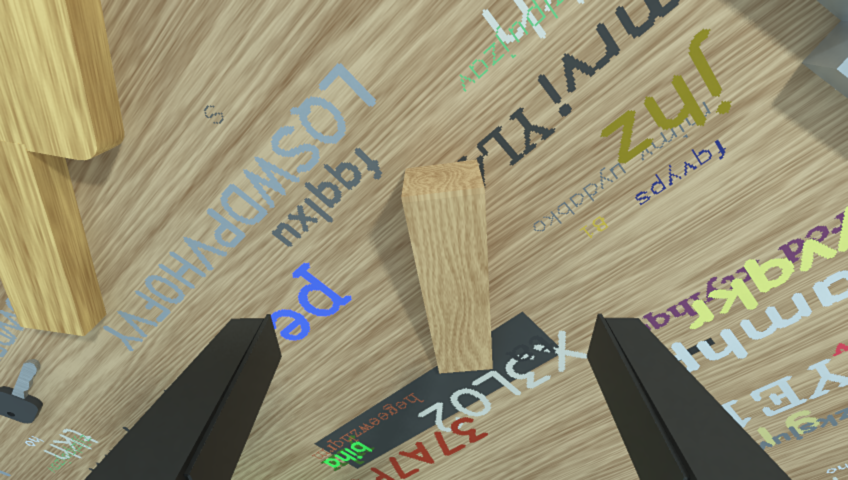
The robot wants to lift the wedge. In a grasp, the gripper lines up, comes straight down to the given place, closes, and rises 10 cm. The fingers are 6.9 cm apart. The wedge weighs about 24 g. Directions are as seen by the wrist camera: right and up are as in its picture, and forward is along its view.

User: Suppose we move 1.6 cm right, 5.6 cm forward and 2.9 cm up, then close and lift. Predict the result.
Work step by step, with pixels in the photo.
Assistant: Open fingertips: (378, 218) and (572, 216)
Their height above the table: 1.3 cm
Way in: clear.
The fingers overlap it by 1.1 cm from their tips.
Width at the pads: 2.5 cm
Once gripped, the pads press on it head-on.
Weight: about 24 g
Center of mass: (452, 265), 2.4 cm horizontally from the middle of where it's gripped
The pads can hold that.
Answer: It's held firmly, and lifts cleanly.
